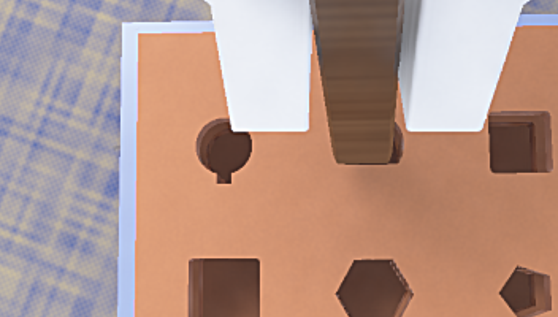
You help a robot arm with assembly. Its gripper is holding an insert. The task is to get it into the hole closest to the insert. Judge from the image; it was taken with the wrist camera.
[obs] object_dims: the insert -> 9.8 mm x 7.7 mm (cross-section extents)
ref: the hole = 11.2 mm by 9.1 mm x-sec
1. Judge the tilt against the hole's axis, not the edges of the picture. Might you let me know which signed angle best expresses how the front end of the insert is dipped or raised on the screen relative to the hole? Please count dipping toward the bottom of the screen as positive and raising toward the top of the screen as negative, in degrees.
+7°
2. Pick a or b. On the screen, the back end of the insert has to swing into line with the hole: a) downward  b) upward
a
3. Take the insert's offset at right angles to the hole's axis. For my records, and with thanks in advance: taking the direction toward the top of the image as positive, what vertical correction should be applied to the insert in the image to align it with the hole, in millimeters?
+1.2 mm
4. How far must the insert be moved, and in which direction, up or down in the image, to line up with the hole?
1.2 mm up
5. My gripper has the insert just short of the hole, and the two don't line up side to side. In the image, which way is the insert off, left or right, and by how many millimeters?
Left, 1.7 mm
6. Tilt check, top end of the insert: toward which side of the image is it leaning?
Left
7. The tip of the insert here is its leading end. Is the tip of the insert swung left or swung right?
It's swung right.
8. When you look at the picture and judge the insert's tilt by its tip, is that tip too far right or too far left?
The tip is too far right.
